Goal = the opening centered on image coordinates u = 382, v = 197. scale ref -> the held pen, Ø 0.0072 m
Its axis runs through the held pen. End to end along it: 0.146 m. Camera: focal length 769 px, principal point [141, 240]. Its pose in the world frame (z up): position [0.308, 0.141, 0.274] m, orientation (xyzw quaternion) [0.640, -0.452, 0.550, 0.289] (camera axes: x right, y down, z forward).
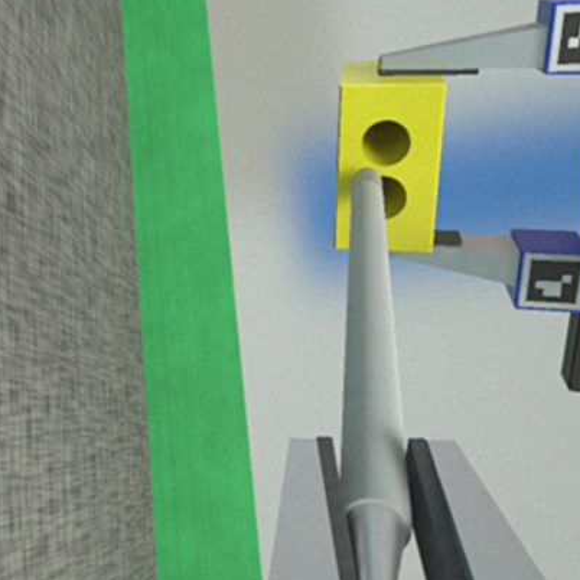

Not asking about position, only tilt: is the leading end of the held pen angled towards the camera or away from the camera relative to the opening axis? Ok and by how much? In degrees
0°
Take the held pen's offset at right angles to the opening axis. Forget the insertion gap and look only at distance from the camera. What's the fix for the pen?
Move it away from the camera.
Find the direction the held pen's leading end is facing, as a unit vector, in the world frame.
[0.70, -0.71, 0.09]
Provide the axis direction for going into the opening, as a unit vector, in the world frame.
[0.70, -0.71, 0.09]
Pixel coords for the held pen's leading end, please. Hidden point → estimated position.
[366, 179]
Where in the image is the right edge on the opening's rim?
[407, 196]
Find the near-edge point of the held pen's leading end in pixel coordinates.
[365, 170]
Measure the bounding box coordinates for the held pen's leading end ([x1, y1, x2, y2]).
[355, 170, 376, 189]
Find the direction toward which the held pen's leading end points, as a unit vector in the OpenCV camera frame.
[0.26, -0.34, 0.90]
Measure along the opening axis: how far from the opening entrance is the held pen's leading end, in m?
0.0012 m
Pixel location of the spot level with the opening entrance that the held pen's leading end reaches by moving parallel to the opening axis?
[366, 178]
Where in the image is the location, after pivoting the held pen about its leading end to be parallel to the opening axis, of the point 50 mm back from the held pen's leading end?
[367, 249]
